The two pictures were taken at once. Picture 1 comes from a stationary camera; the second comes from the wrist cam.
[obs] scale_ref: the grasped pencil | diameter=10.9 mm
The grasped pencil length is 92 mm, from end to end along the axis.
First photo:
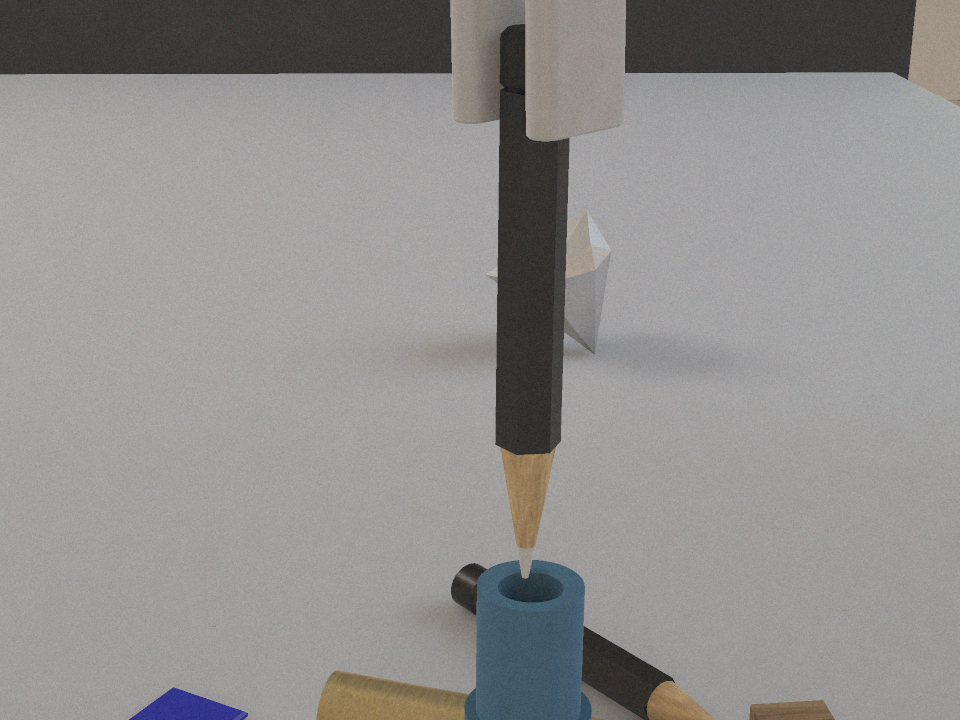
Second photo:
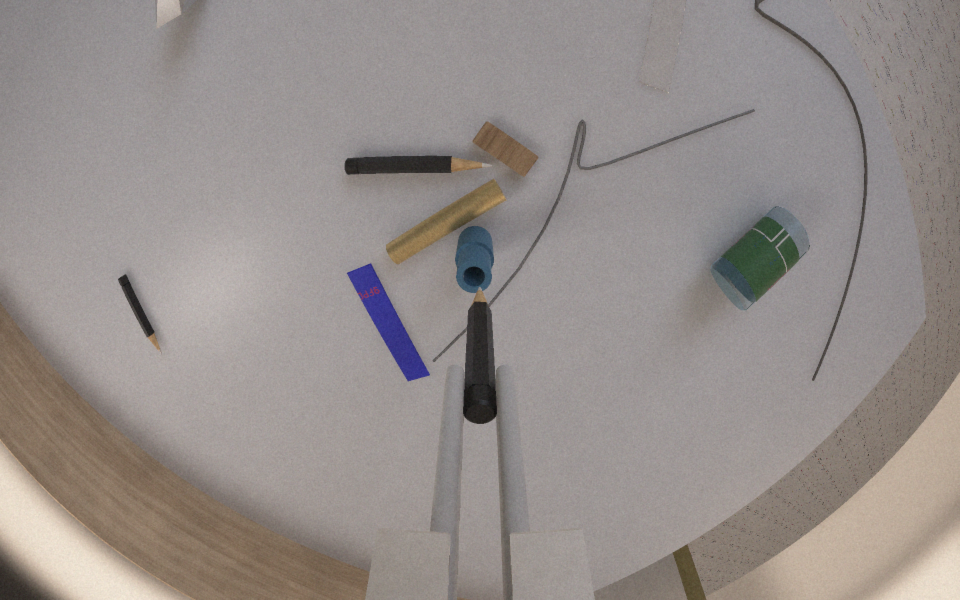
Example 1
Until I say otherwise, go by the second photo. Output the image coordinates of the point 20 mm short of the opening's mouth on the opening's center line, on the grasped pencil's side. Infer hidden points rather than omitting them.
(473, 294)
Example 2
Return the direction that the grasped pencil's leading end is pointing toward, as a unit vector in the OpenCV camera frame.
[0.00, -0.46, 0.89]
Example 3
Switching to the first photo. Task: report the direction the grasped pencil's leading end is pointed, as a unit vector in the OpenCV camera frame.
[-0.01, 0.94, 0.34]
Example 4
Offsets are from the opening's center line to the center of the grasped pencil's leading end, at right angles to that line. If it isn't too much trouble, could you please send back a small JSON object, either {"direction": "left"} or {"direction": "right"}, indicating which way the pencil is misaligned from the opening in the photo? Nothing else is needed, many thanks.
{"direction": "left"}
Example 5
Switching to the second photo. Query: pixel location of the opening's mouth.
(474, 277)
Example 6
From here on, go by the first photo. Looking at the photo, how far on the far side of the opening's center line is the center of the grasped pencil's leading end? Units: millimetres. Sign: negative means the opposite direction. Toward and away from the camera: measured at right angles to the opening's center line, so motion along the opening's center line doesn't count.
-5.0
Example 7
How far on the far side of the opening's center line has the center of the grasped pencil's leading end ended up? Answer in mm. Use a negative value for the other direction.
-5.0
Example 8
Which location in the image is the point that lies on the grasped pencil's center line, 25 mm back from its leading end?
(528, 440)
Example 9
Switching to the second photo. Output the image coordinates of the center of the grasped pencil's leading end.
(479, 287)
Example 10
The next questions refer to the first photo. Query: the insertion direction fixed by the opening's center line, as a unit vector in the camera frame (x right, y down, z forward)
[-0.01, 0.94, 0.34]
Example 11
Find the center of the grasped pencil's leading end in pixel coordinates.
(525, 576)
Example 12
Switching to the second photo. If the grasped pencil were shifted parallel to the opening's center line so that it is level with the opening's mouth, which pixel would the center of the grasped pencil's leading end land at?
(479, 284)
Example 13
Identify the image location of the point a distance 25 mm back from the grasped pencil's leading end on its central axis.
(479, 311)
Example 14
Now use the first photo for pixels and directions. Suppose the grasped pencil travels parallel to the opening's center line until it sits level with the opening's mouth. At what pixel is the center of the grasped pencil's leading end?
(524, 598)
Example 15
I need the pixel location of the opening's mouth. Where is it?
(530, 584)
